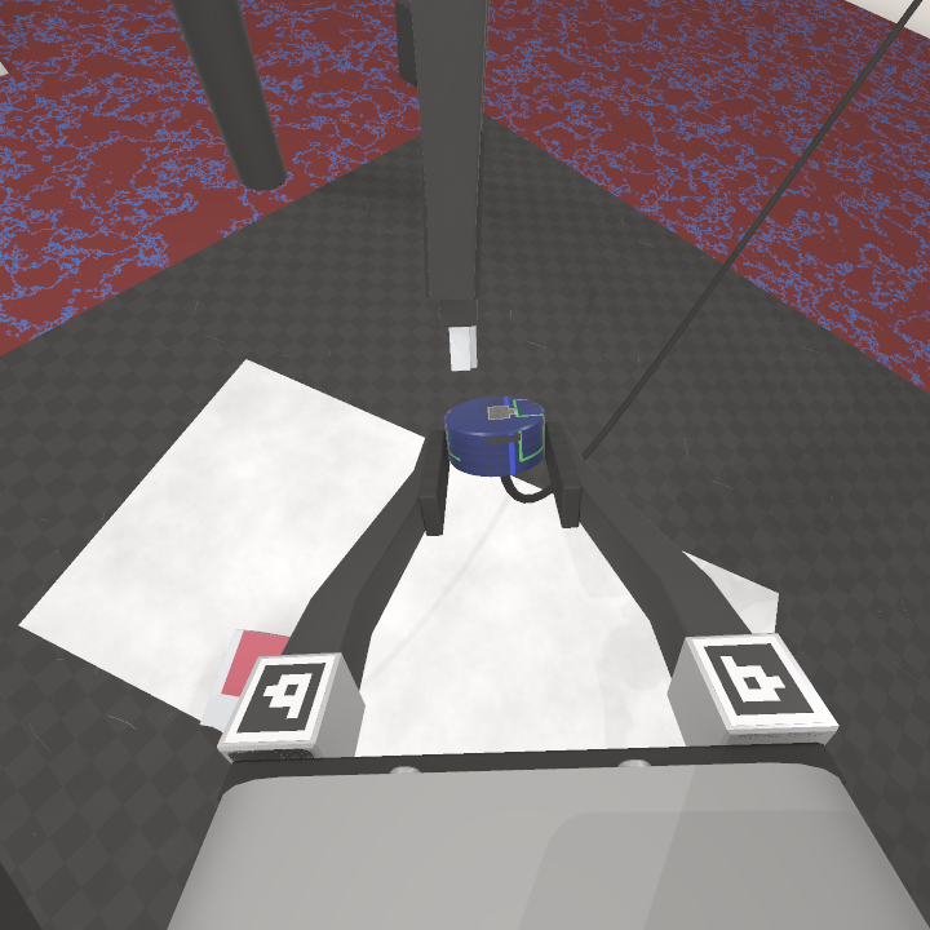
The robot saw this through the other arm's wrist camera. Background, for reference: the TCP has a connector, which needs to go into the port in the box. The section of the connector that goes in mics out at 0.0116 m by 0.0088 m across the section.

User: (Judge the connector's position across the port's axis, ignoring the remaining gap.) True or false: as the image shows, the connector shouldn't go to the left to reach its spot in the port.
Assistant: True
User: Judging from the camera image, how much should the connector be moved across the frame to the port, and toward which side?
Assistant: 12.2 mm toward the right
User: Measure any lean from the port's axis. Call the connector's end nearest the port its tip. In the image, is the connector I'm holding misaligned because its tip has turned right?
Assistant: No
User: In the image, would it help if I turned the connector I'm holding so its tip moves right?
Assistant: Yes
